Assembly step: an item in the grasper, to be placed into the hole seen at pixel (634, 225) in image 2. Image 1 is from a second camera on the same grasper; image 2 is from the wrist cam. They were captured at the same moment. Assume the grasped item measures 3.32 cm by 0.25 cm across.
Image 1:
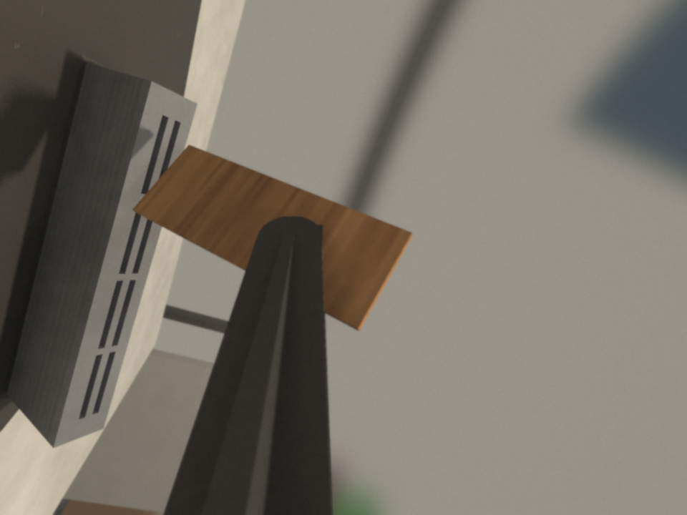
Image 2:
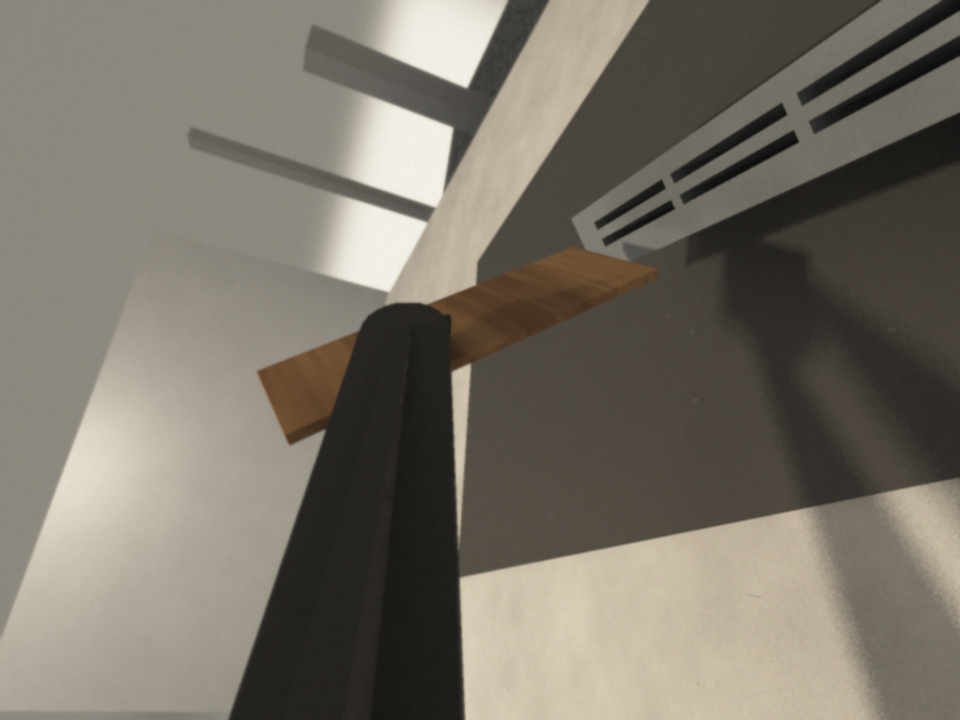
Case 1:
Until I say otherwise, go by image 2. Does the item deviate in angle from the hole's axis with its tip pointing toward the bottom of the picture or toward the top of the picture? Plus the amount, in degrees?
down, 3°
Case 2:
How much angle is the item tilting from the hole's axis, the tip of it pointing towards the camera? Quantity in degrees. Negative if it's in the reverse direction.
-1
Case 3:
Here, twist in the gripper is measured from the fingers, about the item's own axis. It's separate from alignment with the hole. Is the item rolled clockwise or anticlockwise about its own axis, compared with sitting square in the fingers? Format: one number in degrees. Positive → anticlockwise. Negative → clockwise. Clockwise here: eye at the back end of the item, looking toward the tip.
20
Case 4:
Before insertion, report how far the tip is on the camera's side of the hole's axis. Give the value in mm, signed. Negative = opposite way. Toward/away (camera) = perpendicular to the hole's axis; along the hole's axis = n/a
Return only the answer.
6.0
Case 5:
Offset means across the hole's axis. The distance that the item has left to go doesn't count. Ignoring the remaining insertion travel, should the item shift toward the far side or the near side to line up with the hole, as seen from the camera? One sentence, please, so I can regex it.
It should shift toward the far side.
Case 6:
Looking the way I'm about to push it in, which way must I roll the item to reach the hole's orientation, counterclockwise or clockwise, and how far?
Counterclockwise, 28°.
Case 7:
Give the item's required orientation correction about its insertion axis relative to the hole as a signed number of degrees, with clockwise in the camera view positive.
-28°
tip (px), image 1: [163, 177]
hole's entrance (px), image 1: [154, 155]
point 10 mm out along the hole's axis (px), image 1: [169, 162]
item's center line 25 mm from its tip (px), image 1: [209, 199]
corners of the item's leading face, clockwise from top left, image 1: [188, 144], [191, 148], [136, 213], [131, 209]
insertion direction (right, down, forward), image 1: [-0.83, -0.37, 0.41]
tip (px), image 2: [612, 260]
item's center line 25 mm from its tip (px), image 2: [541, 290]
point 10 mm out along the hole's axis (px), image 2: [610, 237]
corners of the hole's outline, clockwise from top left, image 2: [601, 239], [671, 199], [675, 209], [605, 246]
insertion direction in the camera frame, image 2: [0.83, -0.43, 0.35]
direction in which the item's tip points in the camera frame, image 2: [0.85, -0.39, 0.37]
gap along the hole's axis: 17.3 mm
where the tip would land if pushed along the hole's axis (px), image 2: [656, 239]
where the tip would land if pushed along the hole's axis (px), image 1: [136, 165]
